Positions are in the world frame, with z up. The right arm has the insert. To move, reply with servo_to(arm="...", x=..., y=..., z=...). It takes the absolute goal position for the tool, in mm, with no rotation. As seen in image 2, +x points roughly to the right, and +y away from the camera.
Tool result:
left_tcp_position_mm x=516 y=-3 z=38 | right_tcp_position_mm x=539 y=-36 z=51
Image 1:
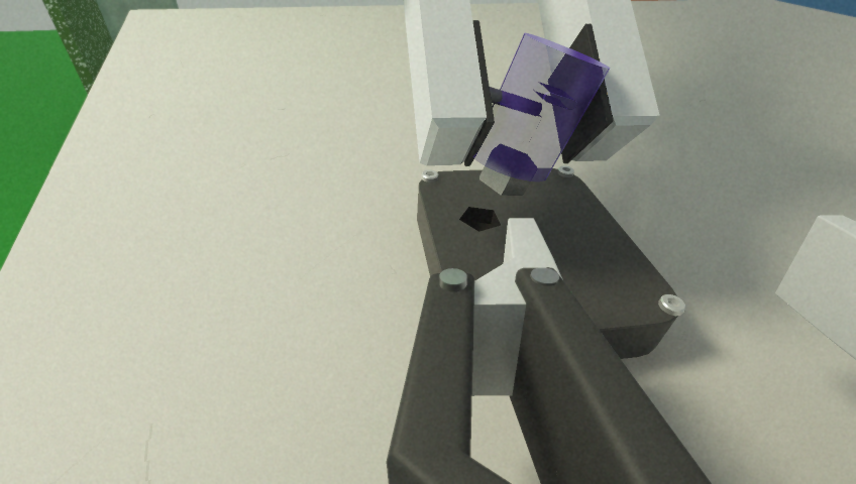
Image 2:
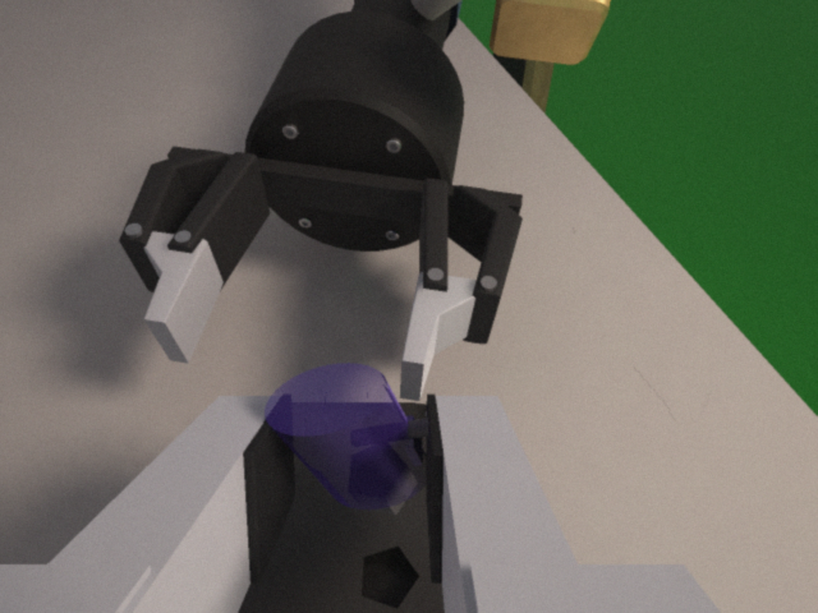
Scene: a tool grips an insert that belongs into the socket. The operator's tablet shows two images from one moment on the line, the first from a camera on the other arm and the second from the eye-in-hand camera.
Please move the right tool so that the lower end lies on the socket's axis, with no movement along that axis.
servo_to(arm="right", x=539, y=-48, z=51)
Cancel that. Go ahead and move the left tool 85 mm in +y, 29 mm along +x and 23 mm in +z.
servo_to(arm="left", x=545, y=82, z=61)
